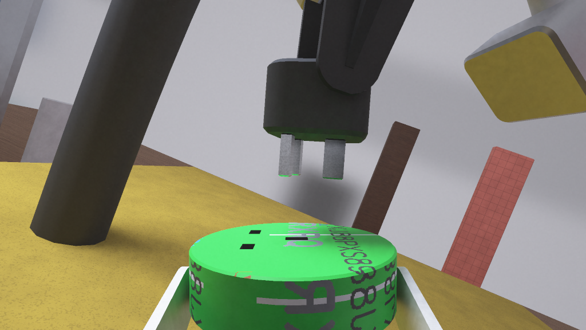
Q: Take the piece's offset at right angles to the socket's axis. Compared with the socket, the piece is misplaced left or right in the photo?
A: Right
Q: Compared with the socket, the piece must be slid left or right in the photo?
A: Left
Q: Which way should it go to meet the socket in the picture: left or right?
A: Left
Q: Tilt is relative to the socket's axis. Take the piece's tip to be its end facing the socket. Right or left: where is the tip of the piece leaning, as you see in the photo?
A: left
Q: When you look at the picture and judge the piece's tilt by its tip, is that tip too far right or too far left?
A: The tip is too far left.
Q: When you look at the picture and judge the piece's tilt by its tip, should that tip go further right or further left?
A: The tip should go further right.
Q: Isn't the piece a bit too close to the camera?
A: No
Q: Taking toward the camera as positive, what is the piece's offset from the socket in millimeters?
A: -7.5 mm
